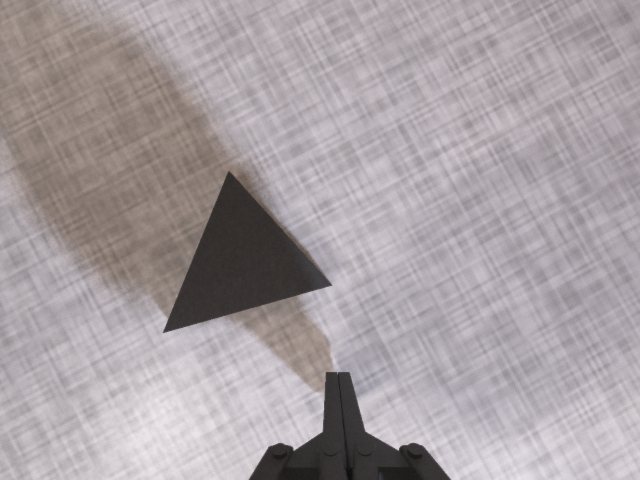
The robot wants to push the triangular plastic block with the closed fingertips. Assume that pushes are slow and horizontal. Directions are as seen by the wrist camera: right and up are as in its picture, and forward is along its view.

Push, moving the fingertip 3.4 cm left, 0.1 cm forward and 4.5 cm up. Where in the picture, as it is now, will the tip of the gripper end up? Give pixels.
(257, 285)

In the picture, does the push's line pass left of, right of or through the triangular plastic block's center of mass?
Through it

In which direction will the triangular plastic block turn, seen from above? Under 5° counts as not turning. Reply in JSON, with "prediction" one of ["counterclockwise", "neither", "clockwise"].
{"prediction": "neither"}
